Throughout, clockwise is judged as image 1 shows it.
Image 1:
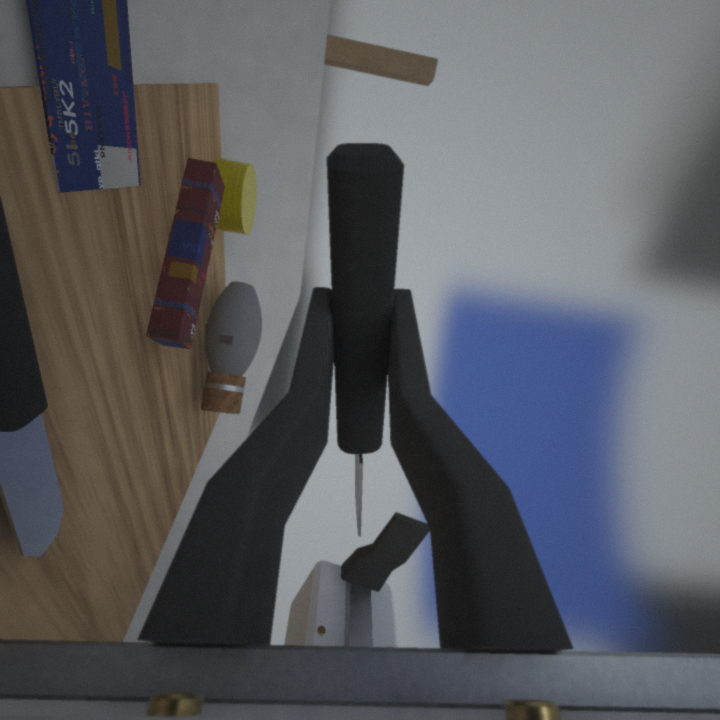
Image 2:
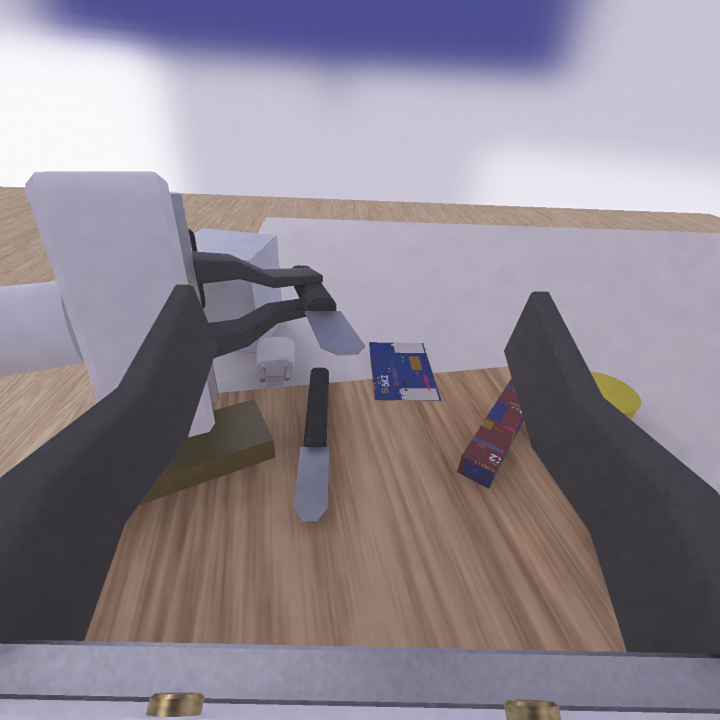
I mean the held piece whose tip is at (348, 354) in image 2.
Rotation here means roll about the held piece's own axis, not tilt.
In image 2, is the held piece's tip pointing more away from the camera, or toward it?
Toward

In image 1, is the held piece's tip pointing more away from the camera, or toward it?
Away

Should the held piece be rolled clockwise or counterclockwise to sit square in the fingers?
Clockwise

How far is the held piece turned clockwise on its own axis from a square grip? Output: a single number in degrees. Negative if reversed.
-5
